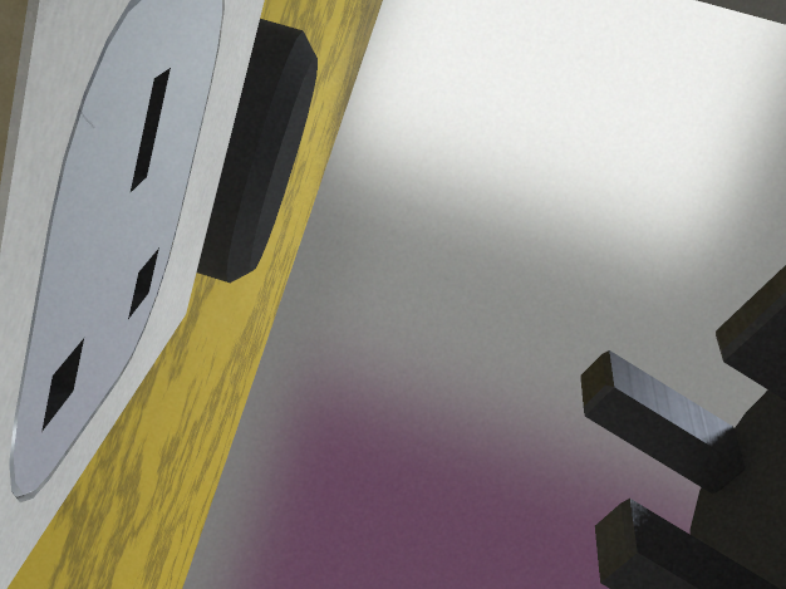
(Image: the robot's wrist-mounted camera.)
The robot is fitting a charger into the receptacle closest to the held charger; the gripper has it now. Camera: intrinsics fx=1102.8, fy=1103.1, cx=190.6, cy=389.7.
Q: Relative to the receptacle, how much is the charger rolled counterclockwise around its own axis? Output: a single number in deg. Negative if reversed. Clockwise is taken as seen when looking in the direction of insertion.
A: 8.0
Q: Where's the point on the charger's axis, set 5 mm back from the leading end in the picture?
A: (732, 406)
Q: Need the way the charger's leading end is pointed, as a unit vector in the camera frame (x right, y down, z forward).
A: [-0.86, -0.50, -0.10]
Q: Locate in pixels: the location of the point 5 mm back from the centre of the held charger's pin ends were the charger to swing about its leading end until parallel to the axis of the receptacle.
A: (744, 394)
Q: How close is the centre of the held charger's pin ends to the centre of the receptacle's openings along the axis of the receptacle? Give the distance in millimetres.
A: 45.0 mm
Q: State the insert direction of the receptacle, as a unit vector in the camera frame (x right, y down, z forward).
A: [-0.95, -0.31, 0.10]
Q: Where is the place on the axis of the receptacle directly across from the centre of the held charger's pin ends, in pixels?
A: (698, 397)
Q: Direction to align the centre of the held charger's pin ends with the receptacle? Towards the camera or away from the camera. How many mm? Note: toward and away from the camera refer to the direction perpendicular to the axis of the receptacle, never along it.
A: Towards, 5.6 mm
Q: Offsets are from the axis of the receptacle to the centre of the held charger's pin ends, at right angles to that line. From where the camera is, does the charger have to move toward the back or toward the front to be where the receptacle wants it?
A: front
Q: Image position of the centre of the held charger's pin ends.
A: (681, 375)
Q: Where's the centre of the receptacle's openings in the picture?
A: (130, 222)
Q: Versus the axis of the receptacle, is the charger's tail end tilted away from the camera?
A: Yes
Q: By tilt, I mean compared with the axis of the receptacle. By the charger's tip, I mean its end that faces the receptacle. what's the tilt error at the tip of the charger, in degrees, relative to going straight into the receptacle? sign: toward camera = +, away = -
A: +10.0°
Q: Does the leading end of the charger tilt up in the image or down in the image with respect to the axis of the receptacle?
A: Up
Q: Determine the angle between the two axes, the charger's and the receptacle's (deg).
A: 17.0°
